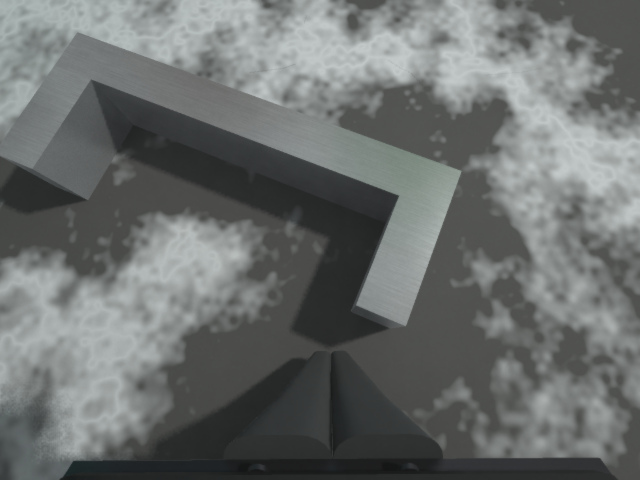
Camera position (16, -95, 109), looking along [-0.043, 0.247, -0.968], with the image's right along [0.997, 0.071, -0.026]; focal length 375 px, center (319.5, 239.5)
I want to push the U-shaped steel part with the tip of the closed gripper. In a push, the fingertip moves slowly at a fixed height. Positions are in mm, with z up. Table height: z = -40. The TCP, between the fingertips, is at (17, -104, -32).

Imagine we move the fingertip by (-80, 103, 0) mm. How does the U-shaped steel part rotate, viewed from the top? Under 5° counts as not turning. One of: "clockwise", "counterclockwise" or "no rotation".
clockwise

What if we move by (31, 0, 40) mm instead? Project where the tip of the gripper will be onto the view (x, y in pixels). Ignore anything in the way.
(454, 386)

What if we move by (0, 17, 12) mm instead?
(334, 313)
